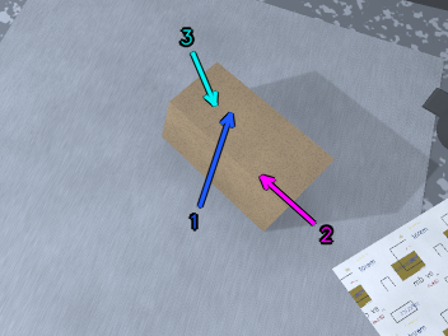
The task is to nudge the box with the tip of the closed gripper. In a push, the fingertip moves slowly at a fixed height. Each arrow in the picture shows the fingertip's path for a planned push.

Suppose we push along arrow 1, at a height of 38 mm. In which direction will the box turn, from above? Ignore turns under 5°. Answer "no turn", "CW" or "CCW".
CW
